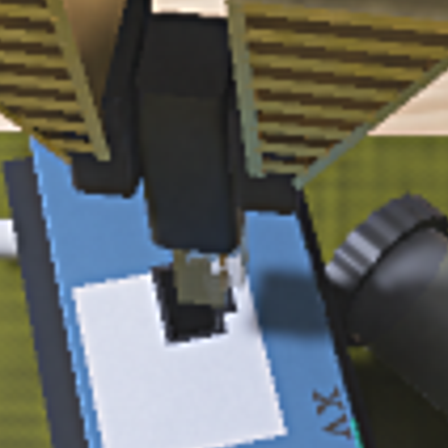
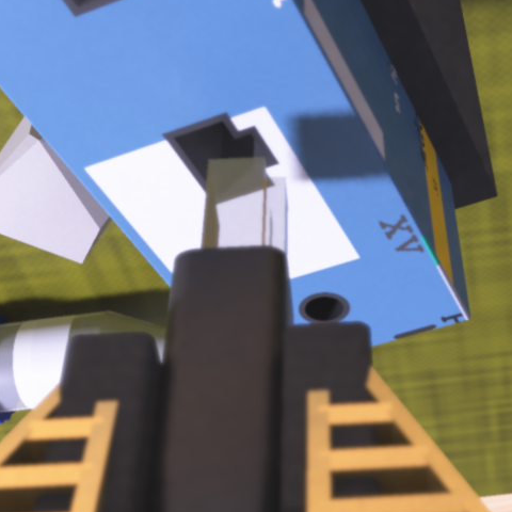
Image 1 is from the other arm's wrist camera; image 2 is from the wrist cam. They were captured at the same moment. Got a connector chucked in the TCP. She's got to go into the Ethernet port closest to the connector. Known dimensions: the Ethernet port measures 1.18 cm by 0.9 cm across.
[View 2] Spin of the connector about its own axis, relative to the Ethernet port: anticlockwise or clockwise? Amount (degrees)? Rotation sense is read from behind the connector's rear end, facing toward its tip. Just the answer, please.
21° clockwise
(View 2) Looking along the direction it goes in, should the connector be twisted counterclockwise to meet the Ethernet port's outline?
Yes.
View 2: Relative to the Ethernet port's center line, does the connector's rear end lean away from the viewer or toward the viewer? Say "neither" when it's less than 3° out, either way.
neither
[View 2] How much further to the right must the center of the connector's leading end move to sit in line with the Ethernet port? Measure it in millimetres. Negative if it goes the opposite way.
-2.9
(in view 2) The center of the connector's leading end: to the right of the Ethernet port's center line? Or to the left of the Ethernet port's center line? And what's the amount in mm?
2.9 mm right
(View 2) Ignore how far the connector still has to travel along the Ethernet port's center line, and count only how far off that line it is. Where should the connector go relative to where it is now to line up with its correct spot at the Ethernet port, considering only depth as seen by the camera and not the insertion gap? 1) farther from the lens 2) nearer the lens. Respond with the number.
1
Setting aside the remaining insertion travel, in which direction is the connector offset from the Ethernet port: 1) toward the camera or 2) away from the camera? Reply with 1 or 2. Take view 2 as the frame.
1
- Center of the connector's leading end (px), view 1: [208, 271]
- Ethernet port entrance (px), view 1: [188, 300]
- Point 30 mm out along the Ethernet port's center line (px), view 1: [173, 176]
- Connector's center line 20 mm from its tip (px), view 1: [199, 187]
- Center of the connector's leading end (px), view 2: [241, 191]
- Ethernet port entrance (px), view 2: [220, 160]
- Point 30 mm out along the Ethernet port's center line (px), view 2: [204, 356]
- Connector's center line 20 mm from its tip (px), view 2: [234, 323]
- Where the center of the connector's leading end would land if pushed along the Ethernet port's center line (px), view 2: [243, 153]
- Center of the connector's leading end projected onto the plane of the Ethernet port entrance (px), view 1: [210, 296]
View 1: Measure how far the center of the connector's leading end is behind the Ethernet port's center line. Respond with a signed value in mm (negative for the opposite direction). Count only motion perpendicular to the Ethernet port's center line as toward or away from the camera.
0.2
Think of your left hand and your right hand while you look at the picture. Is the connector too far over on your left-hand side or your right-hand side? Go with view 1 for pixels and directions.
It's too far over on the right-hand side.
